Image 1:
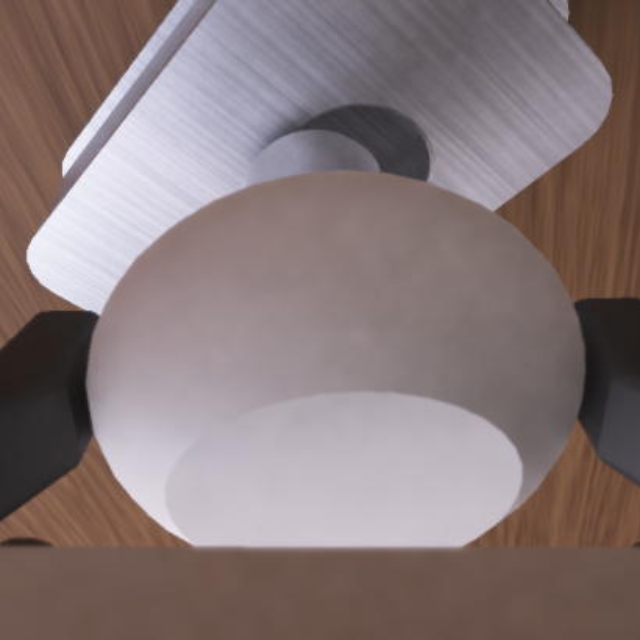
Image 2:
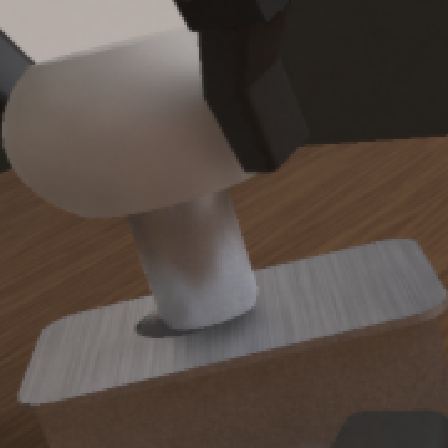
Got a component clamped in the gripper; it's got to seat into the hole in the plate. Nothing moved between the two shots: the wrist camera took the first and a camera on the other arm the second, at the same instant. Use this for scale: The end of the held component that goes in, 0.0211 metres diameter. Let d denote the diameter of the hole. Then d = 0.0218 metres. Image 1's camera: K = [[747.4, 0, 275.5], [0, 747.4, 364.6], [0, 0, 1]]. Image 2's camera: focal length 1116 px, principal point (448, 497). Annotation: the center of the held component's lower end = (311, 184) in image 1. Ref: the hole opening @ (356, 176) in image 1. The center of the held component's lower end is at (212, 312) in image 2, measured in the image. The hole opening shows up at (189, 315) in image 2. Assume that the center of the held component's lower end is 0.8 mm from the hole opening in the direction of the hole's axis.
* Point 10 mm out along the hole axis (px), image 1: (359, 216)
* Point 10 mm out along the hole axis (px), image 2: (175, 270)
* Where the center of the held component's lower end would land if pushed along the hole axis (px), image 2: (213, 316)
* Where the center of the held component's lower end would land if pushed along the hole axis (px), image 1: (311, 181)

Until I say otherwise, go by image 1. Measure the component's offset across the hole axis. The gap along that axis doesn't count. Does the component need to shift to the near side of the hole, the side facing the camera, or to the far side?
near

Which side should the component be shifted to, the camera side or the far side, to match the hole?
The camera side, 1 mm.

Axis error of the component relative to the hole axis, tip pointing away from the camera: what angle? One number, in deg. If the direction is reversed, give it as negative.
-1.9

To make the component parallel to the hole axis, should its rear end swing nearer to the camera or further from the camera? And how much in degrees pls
1.9° nearer
